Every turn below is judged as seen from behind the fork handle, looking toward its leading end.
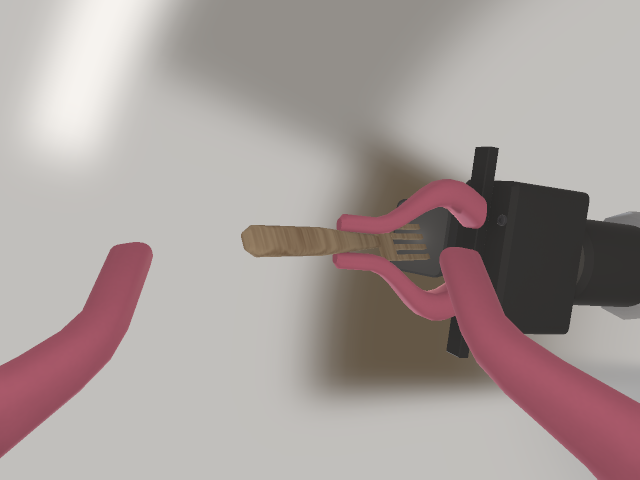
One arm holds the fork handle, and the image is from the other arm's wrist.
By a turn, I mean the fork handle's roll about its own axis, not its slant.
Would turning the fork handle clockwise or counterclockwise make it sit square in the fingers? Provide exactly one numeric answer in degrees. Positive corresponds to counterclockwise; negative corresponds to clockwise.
30
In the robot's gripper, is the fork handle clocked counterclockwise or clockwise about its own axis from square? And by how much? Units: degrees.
30 degrees clockwise
